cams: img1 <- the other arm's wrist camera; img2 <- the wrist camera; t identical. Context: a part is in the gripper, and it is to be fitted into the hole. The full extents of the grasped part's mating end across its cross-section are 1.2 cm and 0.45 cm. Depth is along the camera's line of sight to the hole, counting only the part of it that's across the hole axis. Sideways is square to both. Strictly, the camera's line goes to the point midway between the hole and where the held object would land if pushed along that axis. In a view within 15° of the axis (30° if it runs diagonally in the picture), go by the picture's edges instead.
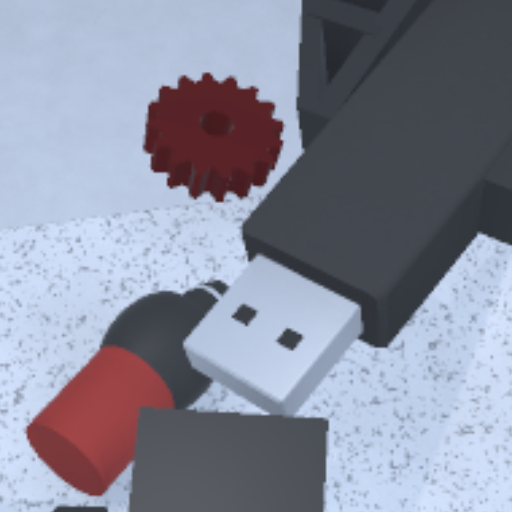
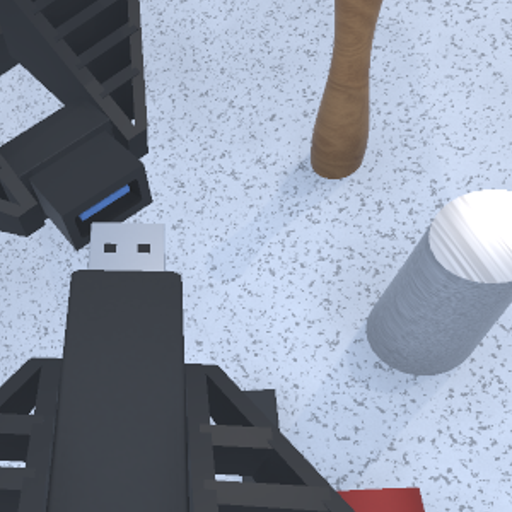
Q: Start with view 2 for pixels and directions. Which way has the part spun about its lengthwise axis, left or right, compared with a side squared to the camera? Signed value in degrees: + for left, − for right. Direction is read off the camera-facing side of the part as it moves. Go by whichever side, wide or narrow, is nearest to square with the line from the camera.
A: 0

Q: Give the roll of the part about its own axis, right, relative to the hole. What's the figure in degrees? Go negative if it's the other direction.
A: +14

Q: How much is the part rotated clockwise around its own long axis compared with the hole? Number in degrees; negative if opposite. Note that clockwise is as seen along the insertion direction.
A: +14

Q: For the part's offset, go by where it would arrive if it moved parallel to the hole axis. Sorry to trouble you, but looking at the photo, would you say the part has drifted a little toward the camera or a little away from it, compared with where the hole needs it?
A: away

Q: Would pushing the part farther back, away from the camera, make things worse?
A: Yes

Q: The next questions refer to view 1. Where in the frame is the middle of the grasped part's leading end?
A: (233, 384)

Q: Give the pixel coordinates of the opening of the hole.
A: (232, 428)

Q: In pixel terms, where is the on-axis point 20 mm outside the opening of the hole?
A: (247, 231)

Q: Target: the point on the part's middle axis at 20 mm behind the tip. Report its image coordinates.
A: (360, 230)

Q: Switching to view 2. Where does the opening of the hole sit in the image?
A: (109, 209)

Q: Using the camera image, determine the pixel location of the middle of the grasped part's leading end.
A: (127, 231)

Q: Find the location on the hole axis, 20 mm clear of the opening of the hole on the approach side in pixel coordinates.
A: (176, 278)

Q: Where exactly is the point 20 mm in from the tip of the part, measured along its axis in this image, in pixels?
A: (123, 331)

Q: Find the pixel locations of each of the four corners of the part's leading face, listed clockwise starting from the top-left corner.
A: (91, 221), (164, 222), (162, 241), (92, 240)

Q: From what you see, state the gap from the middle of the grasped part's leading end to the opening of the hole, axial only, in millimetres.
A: 5.0

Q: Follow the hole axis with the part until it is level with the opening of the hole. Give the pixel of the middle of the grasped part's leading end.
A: (112, 216)

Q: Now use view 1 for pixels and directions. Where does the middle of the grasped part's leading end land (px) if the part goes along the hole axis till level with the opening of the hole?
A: (229, 434)

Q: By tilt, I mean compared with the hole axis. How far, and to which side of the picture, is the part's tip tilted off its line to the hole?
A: 34° to the left
